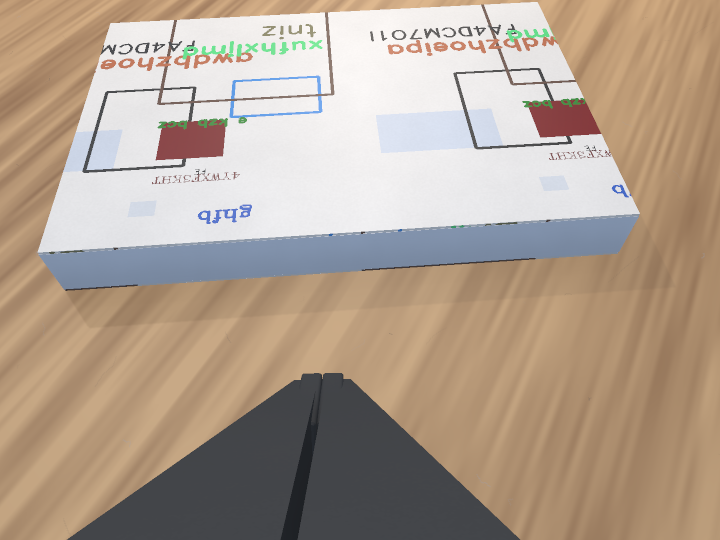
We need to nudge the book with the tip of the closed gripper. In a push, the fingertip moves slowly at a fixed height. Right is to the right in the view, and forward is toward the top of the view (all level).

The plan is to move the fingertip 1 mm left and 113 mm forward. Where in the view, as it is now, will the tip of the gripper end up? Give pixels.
[331, 119]

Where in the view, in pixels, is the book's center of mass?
[335, 125]

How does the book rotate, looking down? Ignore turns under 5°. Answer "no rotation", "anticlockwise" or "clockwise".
no rotation

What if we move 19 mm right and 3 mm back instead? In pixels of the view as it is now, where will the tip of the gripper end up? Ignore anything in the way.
[394, 409]

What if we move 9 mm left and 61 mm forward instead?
[301, 223]
